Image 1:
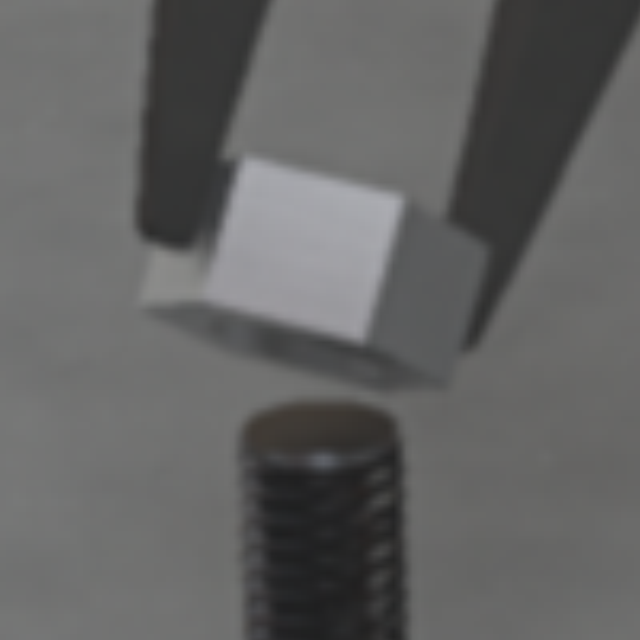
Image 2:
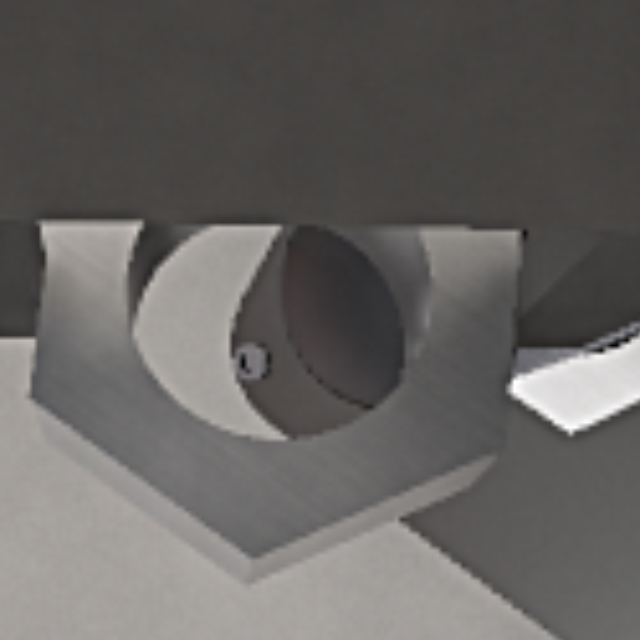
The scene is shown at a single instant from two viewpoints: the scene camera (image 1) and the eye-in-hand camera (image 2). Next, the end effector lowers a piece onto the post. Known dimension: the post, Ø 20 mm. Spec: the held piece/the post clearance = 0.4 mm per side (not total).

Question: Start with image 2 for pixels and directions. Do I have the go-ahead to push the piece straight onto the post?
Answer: Not yet. Tilt the piece's rear end 12.5° down in the image and 32.8° away from the camera, pivoting on its leading end. Shift the piece 1.9 mm up in the image and 5.0 mm towards the camera. Then guide it straight on.
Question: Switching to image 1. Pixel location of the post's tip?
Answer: (320, 428)
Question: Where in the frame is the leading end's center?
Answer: (292, 349)
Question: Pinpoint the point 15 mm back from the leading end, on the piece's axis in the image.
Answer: (328, 224)
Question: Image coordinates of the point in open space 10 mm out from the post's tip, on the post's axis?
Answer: (317, 347)
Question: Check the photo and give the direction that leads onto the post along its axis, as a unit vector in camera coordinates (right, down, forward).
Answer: [0.05, 0.93, 0.37]
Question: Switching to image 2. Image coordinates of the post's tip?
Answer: (382, 294)
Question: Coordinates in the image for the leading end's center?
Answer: (268, 345)
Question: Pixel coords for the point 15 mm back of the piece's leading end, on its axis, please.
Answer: (277, 296)
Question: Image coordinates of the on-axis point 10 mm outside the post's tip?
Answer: (329, 305)
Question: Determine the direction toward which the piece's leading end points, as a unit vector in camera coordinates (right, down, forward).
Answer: [0.03, 0.24, 0.97]
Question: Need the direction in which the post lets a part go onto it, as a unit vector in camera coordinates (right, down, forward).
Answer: [0.51, -0.09, 0.85]
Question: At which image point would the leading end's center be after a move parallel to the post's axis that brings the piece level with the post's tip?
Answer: (333, 329)
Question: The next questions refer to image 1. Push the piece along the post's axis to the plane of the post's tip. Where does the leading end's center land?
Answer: (295, 444)
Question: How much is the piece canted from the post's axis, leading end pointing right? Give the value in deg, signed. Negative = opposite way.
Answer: -17.3
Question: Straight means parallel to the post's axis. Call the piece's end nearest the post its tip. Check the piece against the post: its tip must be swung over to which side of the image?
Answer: Right
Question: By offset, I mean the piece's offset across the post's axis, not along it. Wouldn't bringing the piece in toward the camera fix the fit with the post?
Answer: No
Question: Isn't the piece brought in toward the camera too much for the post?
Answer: Yes
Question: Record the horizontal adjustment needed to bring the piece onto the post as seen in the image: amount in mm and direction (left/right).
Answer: 2.9 mm right
